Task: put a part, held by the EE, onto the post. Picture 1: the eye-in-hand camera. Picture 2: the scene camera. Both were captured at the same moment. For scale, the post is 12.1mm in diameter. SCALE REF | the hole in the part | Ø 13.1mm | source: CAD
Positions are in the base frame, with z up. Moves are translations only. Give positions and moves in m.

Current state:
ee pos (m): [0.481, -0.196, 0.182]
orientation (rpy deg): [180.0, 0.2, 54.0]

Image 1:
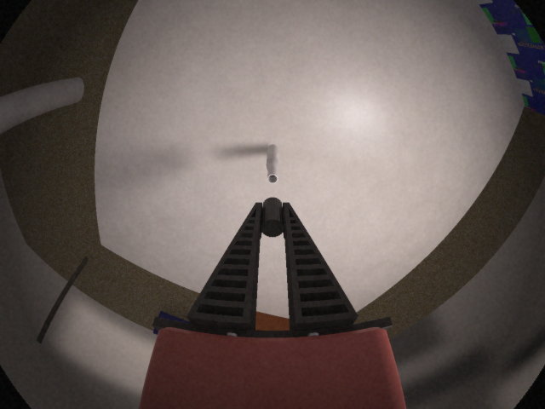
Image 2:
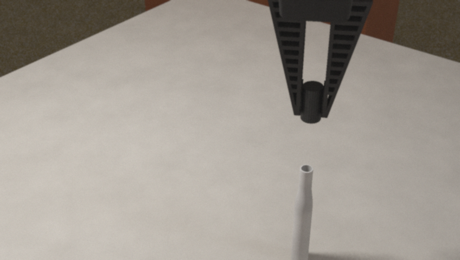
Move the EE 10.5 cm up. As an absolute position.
[0.481, -0.196, 0.287]

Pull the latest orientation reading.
[180.0, 0.2, 54.0]
